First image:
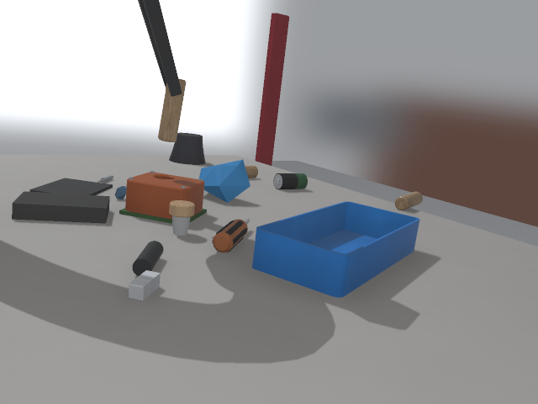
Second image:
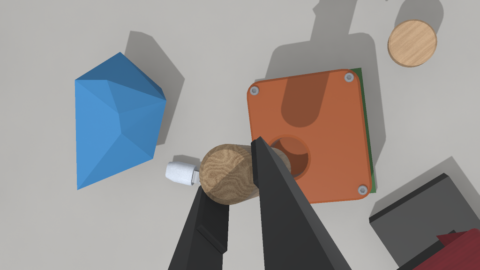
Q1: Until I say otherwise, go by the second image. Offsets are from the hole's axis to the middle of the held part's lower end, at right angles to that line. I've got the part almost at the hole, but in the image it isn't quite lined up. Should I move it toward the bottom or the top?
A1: top
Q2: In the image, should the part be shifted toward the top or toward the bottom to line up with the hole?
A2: Toward the top
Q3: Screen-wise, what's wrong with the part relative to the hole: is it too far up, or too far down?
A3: It's too far down on the screen.
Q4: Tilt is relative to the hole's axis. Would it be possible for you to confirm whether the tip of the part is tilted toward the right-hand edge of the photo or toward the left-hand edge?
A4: It is tilted toward the right-hand edge.
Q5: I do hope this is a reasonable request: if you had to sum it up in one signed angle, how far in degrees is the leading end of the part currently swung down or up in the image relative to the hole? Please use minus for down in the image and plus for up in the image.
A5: -5°
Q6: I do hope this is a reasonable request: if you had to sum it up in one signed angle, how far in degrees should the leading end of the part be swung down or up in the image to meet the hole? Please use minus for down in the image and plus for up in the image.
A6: +5°
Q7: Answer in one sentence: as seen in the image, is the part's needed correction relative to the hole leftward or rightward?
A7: Its needed correction is rightward.
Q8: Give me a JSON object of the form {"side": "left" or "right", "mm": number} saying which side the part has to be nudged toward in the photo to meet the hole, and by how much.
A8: {"side": "right", "mm": 2}
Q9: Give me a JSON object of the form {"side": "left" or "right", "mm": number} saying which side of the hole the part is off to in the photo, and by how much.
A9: {"side": "left", "mm": 2}
